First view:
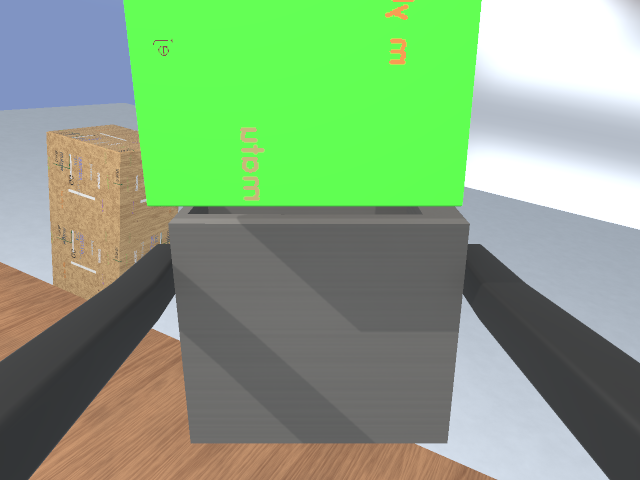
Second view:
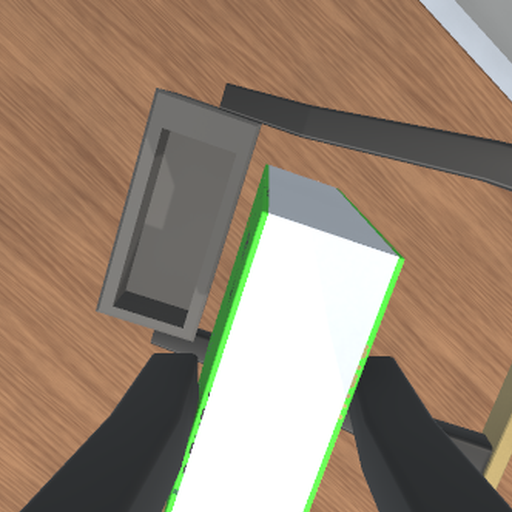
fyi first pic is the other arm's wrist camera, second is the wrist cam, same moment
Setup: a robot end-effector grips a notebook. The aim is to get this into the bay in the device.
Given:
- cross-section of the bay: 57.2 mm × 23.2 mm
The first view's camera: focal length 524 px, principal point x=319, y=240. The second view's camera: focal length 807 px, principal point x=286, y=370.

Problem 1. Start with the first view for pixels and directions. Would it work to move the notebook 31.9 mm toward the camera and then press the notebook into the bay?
Not yet. That move goes the wrong way. Move the notebook 31.9 mm away from the camera. Then push it straight in.
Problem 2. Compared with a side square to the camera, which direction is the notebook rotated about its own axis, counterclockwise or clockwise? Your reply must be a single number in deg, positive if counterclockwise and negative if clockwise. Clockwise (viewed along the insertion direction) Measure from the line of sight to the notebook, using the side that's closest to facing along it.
-1.6
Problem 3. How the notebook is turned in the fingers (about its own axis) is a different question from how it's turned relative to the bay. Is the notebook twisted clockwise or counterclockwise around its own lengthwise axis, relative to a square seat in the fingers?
clockwise
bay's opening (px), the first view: x=306, y=201
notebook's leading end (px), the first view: x=306, y=191
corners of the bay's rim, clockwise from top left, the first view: x=206, y=190, x=407, y=190, x=422, y=214, x=187, y=214
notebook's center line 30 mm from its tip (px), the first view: x=304, y=29
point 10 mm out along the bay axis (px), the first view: x=305, y=163
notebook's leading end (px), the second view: x=272, y=267
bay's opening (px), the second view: x=173, y=231
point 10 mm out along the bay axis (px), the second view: x=169, y=236
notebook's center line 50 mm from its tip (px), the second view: x=272, y=304
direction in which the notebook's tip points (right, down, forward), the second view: [-0.02, -0.30, 0.95]
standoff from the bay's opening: 11.0 mm
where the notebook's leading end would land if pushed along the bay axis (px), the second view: x=271, y=261
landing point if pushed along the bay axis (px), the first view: x=306, y=242
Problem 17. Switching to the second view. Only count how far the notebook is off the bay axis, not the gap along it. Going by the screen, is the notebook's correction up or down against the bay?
The correction is up on the screen.
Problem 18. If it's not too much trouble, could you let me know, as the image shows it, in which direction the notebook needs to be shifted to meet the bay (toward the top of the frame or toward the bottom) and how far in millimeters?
Toward the top of the frame, 9.3 mm
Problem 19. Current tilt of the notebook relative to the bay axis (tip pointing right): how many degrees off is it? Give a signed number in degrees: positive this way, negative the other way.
0.1
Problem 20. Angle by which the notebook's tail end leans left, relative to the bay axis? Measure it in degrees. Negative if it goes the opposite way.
0.1
